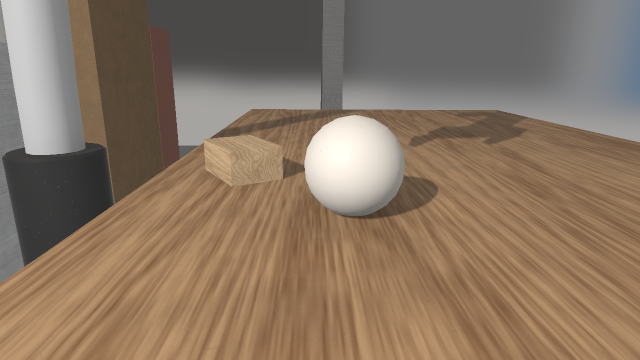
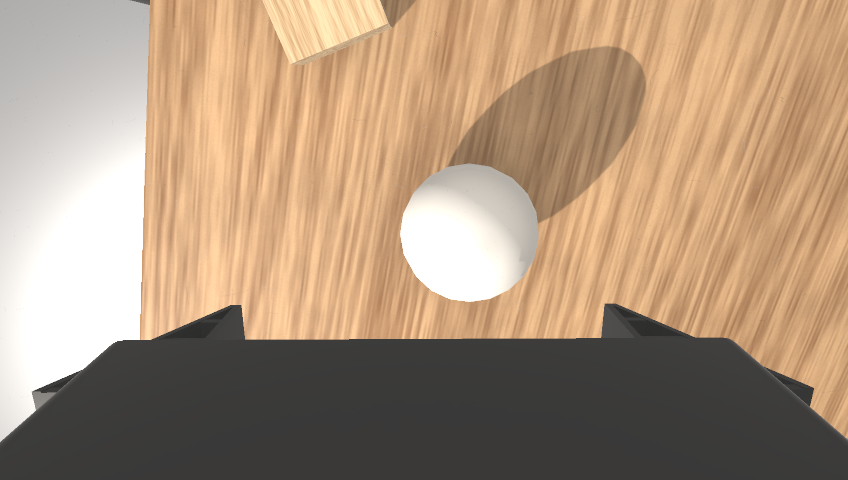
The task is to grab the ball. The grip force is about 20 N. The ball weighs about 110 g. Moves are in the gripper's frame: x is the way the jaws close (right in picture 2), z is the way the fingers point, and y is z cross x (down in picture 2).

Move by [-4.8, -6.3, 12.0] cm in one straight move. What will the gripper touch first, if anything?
Nothing

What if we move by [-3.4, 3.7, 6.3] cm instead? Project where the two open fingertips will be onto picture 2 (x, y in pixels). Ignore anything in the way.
[217, 345] and [455, 344]

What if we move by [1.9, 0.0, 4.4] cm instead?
[341, 272] and [617, 271]

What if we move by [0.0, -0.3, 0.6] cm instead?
[249, 310] and [596, 308]

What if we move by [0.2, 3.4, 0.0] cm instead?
[262, 443] and [596, 441]
